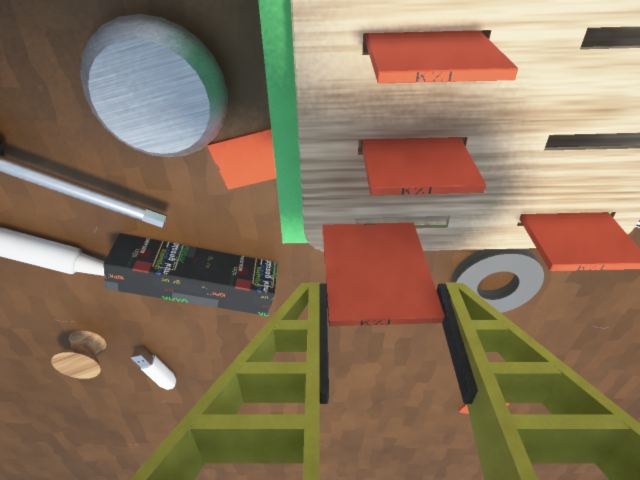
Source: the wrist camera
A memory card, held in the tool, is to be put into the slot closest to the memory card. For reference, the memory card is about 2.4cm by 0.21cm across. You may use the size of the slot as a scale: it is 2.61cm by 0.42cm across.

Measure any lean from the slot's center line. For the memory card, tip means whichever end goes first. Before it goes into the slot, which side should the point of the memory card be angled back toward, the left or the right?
It should be angled back toward the right.
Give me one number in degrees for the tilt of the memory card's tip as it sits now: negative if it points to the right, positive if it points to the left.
+2°
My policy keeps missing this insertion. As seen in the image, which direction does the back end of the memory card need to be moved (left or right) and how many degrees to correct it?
Left, 2 degrees
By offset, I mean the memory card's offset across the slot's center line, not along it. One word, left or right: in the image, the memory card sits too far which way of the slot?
left
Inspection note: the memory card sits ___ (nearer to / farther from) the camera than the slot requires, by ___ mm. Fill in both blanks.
Nearer to, 5.8 mm
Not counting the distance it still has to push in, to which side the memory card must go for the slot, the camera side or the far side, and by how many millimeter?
To the far side, 5.8 mm.
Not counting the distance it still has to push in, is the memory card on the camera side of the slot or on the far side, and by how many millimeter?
On the camera side, 5.8 mm.
